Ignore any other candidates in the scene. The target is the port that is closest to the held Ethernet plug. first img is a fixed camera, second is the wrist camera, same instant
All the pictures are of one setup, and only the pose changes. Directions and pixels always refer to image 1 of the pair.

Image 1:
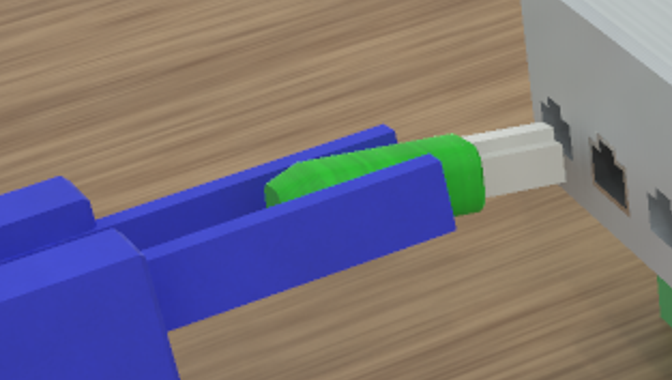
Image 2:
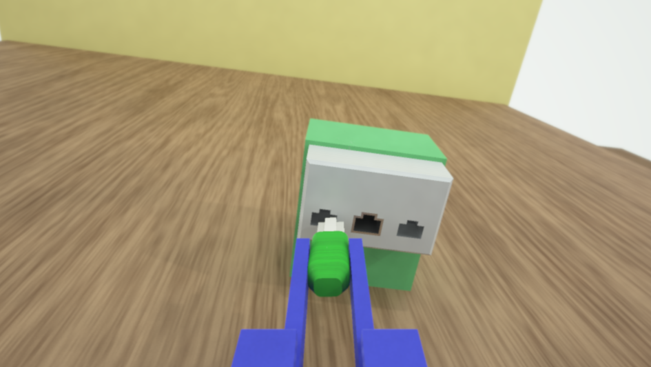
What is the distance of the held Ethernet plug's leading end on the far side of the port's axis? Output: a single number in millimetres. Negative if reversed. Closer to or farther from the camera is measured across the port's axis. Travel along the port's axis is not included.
-2.5
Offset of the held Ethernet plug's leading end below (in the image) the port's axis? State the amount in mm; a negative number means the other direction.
3.8
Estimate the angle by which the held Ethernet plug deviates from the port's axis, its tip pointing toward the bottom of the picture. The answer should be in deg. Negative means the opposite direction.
5.0

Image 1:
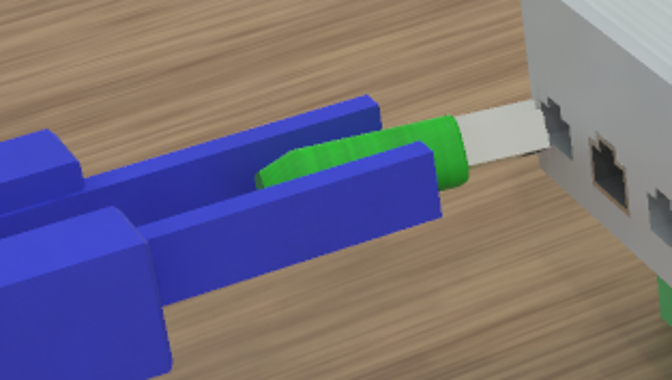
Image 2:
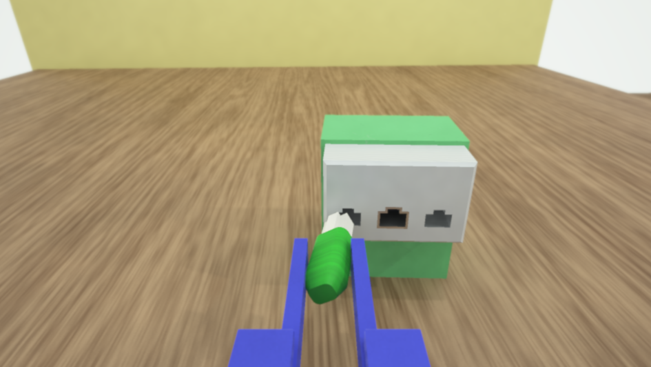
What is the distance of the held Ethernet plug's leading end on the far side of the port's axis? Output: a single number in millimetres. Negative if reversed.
4.1
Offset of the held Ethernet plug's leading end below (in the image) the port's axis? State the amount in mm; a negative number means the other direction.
-0.7
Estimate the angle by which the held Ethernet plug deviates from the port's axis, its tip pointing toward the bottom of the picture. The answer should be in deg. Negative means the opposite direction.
3.0

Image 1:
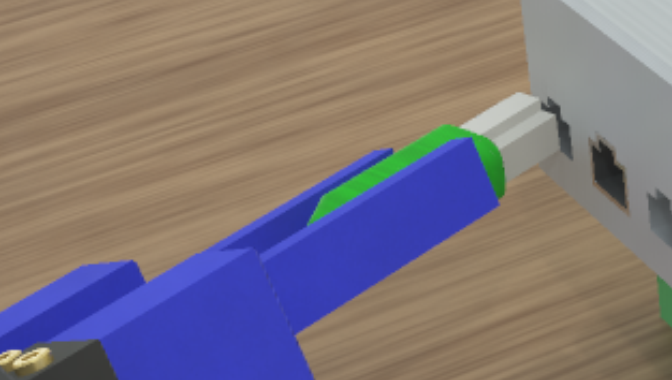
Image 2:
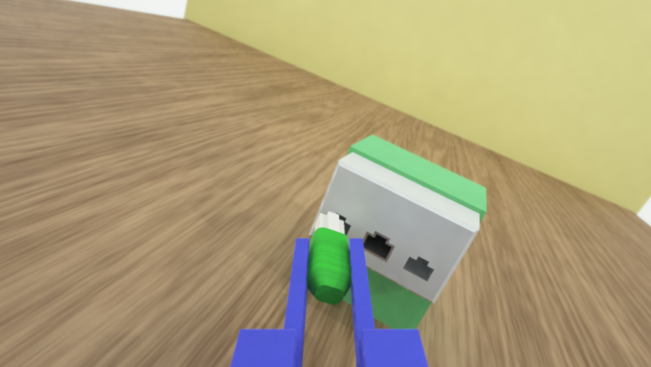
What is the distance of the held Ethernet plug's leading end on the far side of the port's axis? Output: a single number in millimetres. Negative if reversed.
2.7
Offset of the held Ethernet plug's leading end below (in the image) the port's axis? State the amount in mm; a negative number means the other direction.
-2.3
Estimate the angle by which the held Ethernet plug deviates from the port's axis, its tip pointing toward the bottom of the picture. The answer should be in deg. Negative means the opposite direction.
-12.2

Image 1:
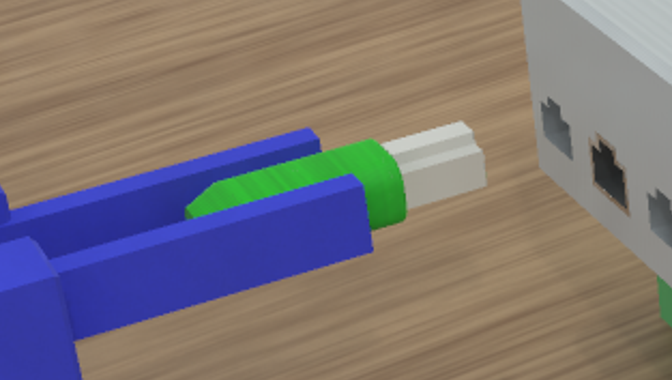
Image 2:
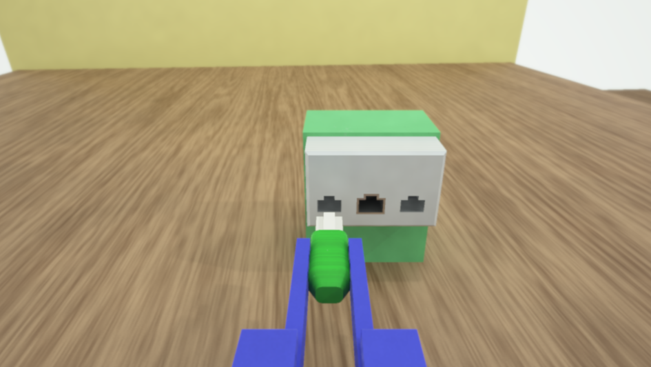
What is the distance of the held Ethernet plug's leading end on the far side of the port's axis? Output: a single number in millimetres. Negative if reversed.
0.0
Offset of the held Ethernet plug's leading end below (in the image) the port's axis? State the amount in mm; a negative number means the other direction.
0.0
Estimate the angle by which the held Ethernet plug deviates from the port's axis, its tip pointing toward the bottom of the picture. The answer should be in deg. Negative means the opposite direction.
0.0
